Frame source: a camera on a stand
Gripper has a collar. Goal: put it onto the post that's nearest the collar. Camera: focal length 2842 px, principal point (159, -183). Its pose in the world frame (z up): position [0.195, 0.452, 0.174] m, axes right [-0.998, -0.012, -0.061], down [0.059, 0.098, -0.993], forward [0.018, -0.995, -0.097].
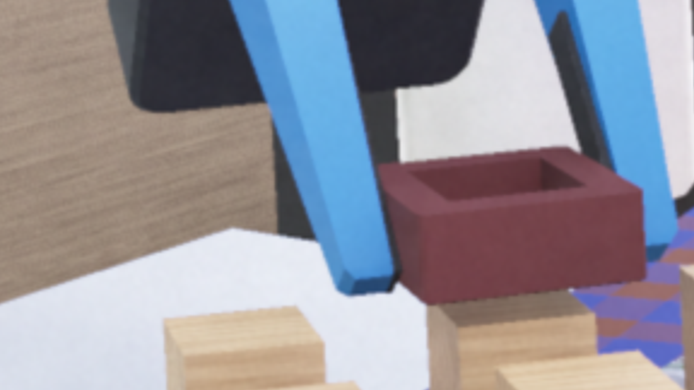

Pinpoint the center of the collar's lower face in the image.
(500, 265)

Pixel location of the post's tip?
(507, 302)

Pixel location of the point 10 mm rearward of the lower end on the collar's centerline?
(496, 193)

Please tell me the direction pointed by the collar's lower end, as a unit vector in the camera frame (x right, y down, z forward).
[0.06, 0.99, 0.10]

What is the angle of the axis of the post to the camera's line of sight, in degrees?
74.4

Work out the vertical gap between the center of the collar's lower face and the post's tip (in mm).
4.2

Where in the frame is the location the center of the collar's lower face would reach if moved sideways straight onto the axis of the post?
(506, 272)

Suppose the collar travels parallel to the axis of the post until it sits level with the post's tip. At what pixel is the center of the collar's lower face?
(501, 295)

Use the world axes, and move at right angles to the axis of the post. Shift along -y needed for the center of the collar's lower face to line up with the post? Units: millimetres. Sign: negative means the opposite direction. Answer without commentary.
-3.8

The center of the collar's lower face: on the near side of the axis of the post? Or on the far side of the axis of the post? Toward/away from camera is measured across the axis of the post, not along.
Far side

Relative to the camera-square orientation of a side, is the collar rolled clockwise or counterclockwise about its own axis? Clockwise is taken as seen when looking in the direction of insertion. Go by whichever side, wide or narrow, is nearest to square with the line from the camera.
Counterclockwise

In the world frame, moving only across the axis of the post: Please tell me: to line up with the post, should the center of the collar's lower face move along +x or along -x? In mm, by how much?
0.4 mm -x

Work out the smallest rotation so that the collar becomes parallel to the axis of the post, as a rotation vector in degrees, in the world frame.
[0, 0, 0]

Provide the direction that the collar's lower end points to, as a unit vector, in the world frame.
[0.00, 0.00, -1.00]

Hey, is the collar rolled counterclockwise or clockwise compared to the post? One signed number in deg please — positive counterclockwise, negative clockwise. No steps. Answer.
3.1

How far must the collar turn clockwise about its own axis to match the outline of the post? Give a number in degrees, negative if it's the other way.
3.1
